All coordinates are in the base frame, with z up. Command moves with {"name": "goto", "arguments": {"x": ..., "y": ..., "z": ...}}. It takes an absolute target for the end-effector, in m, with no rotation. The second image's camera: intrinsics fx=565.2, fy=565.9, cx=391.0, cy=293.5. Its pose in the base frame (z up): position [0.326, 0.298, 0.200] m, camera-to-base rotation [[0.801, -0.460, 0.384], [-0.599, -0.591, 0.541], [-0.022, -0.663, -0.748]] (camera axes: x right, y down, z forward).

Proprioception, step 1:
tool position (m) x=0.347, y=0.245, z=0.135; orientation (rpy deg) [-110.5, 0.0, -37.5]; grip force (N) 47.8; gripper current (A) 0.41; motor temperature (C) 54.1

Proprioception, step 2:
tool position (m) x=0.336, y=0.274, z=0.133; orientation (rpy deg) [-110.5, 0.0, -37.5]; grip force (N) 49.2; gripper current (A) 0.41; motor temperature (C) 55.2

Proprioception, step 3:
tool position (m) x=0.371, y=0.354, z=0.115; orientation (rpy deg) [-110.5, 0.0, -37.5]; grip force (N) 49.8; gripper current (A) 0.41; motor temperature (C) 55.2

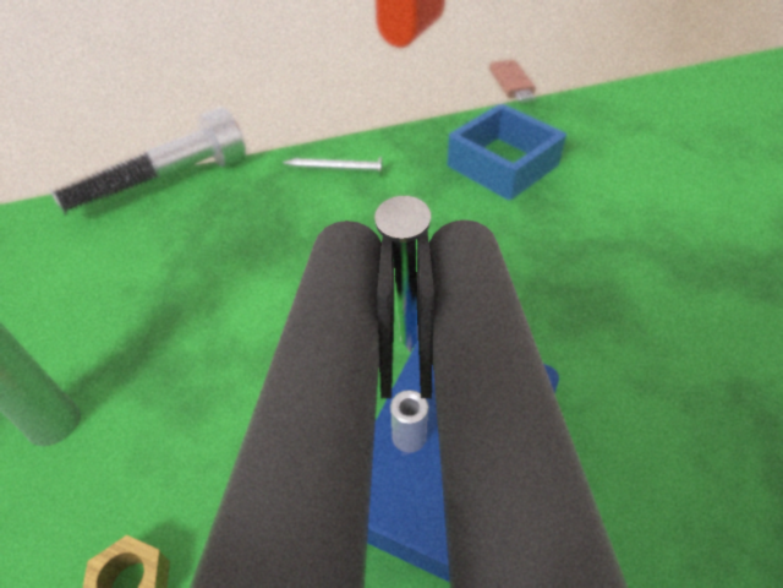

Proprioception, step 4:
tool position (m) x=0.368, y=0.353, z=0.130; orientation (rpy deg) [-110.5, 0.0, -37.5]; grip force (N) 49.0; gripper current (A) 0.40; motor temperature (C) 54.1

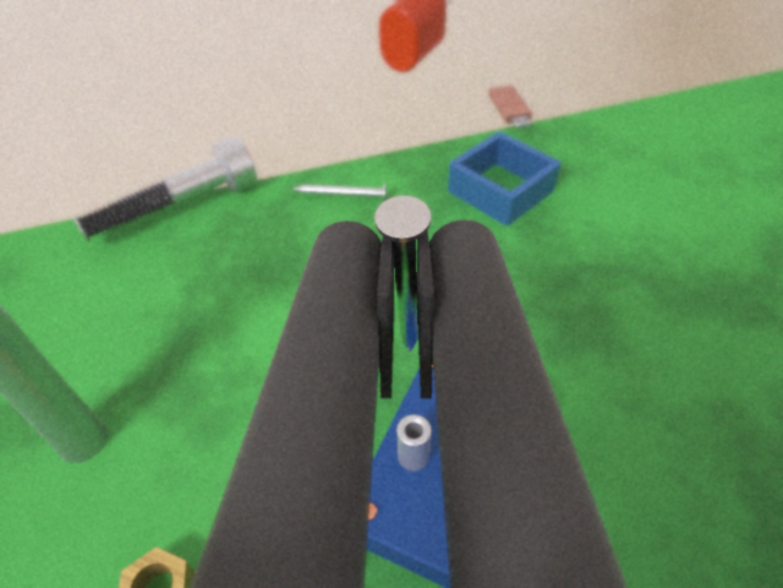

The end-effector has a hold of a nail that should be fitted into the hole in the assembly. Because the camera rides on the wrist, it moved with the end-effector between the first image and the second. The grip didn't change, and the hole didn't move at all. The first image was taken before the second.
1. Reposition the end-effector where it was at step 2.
{"name": "goto", "arguments": {"x": 0.336, "y": 0.274, "z": 0.133}}
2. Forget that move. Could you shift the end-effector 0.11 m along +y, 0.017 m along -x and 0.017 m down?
{"name": "goto", "arguments": {"x": 0.351, "y": 0.463, "z": 0.113}}
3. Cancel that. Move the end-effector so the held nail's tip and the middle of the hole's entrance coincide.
{"name": "goto", "arguments": {"x": 0.370, "y": 0.353, "z": 0.094}}
